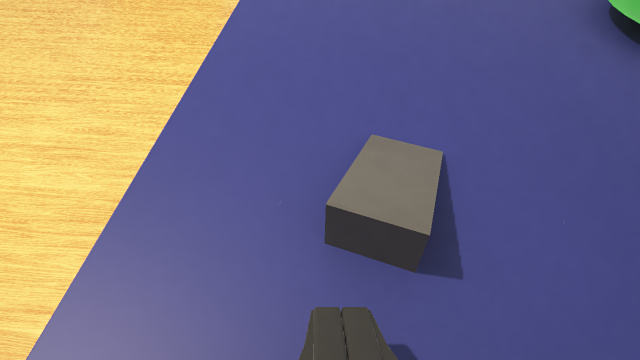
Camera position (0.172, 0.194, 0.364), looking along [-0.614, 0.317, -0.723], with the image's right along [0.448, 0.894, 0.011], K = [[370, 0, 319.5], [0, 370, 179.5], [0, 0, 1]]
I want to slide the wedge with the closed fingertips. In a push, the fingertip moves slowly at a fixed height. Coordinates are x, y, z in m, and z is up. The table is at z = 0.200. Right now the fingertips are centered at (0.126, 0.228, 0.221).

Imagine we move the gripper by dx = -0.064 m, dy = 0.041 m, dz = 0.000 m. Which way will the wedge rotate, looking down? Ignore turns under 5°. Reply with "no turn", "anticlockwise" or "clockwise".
clockwise

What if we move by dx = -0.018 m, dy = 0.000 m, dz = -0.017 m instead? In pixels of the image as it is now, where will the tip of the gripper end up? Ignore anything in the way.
(319, 308)

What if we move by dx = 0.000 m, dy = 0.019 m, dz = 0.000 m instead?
(381, 308)
